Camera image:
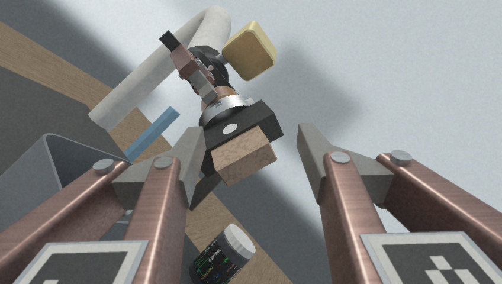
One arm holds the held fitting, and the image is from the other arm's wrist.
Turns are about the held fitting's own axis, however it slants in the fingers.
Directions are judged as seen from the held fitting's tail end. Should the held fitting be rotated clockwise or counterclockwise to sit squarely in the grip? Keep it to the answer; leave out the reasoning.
clockwise
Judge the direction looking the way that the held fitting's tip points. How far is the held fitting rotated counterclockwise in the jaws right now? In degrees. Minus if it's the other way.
13
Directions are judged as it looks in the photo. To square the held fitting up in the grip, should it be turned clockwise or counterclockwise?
counterclockwise
